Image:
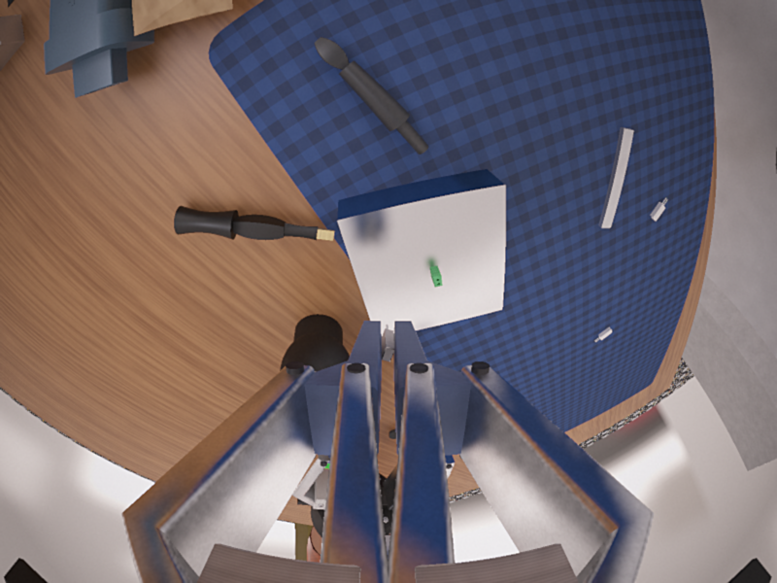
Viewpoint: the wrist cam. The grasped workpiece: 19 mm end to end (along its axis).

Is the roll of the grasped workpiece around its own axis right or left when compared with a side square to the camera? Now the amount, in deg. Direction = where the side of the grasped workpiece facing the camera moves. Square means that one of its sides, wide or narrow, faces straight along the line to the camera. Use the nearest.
Unclear from this view: somewhere between 11.0° left and 29.0° right. A closer look or another angle would help.
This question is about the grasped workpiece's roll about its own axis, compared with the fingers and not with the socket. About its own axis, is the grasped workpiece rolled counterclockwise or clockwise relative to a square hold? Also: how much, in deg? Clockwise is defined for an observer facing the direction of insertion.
Hard to tell from this view: probably between 29.0° clockwise and 12.0° counterclockwise. I'd look again from closer, or from another side.
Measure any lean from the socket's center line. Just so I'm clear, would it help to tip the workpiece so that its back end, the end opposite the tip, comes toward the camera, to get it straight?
No
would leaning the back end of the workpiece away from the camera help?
yes
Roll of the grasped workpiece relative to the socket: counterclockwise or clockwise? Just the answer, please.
clockwise
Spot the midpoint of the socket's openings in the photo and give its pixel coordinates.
(438, 281)
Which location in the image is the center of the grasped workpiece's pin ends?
(386, 327)
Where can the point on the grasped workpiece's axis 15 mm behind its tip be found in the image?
(387, 347)
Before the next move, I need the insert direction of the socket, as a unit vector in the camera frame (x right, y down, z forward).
[-0.11, -0.63, 0.77]
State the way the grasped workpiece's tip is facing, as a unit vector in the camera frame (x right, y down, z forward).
[-0.04, -0.40, 0.91]
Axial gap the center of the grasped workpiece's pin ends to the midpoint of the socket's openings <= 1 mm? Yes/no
no
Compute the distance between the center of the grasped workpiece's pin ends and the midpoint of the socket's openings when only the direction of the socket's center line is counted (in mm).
22.0 mm
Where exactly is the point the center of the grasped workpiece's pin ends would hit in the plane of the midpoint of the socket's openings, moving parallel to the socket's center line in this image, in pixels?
(380, 293)
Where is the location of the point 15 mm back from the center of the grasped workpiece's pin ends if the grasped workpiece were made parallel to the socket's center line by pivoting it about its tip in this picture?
(390, 355)
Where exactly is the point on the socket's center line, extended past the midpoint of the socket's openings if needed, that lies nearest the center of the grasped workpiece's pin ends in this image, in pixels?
(450, 314)
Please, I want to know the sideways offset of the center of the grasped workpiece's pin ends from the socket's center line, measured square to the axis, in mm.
27.4 mm
